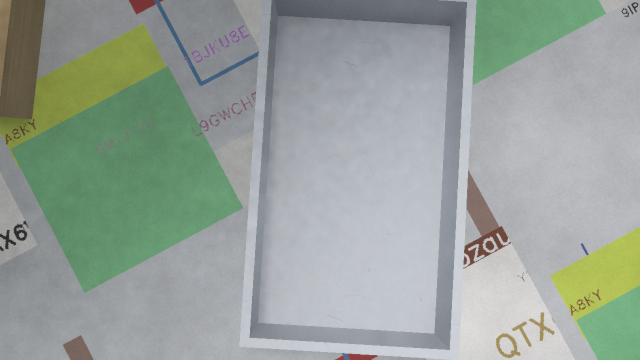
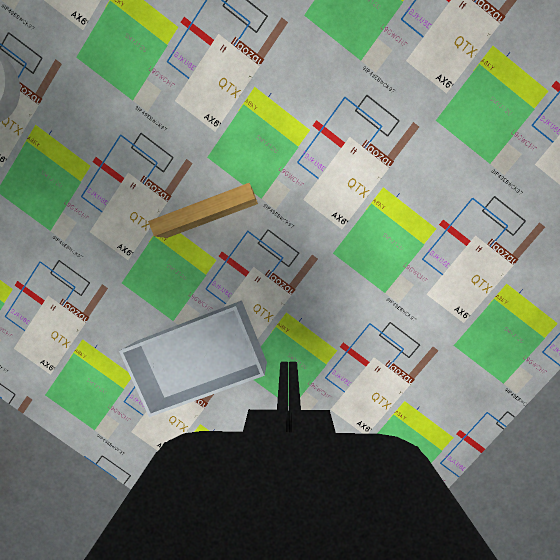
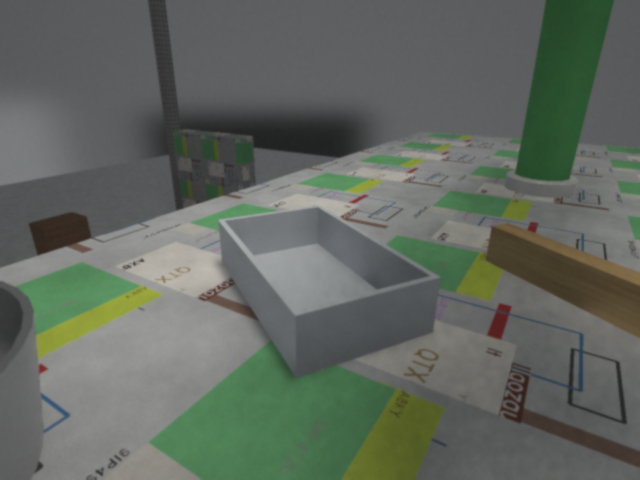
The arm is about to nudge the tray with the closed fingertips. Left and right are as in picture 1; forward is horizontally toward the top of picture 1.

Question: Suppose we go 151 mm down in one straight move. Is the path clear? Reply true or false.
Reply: true
